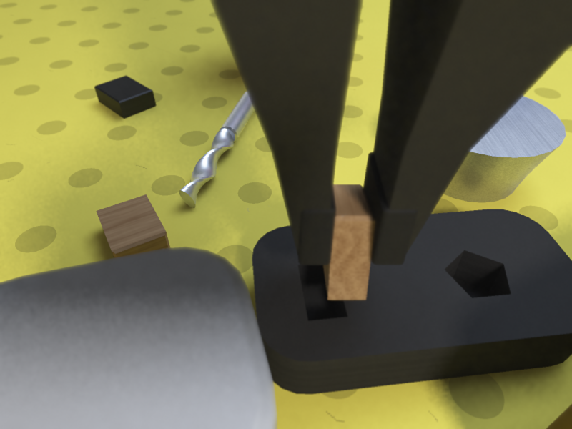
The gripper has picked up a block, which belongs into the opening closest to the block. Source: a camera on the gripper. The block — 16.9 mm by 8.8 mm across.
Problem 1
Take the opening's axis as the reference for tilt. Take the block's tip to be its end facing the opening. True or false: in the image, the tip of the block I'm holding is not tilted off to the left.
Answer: True

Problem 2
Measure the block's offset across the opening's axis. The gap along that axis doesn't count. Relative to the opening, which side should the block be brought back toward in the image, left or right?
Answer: Left

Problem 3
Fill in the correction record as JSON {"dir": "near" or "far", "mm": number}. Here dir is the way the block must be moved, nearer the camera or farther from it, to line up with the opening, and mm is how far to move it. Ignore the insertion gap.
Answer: {"dir": "near", "mm": 2}

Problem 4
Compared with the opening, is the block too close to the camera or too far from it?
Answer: Too far

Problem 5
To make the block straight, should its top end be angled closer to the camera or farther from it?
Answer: It should be angled closer to the camera.

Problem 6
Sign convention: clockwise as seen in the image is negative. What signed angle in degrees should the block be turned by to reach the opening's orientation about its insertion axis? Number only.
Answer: 7

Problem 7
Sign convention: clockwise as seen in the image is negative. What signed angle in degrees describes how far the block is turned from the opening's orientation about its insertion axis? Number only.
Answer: -7
